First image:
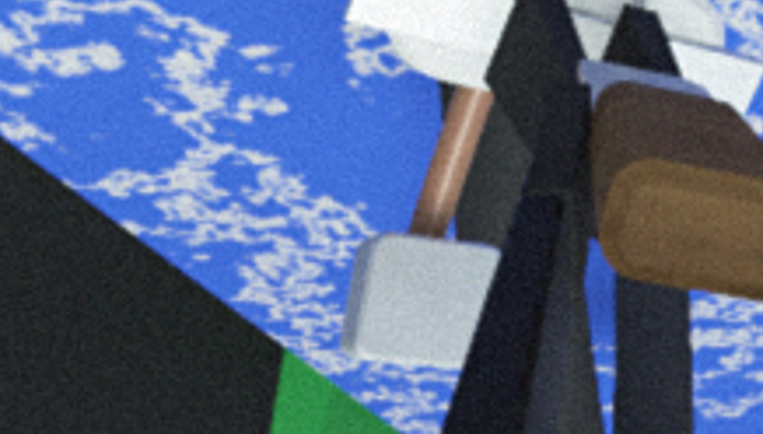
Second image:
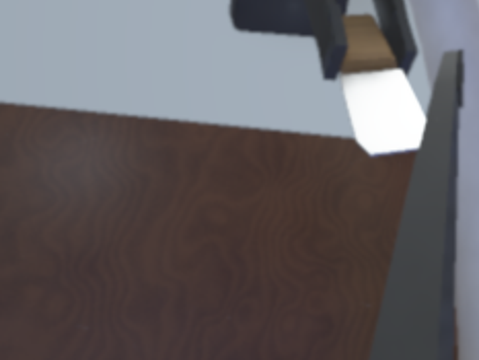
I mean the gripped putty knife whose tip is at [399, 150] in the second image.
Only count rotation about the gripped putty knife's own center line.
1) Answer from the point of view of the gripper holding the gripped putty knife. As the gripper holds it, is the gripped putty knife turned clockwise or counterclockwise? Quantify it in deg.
clockwise, 13 degrees
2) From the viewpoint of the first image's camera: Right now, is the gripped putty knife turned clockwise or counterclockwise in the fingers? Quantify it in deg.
clockwise, 13 degrees
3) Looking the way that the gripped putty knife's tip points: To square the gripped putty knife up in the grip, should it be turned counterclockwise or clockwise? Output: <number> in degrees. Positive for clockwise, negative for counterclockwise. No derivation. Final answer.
-13
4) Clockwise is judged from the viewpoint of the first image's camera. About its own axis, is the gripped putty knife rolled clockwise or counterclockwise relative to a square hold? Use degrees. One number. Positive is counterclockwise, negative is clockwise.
-13
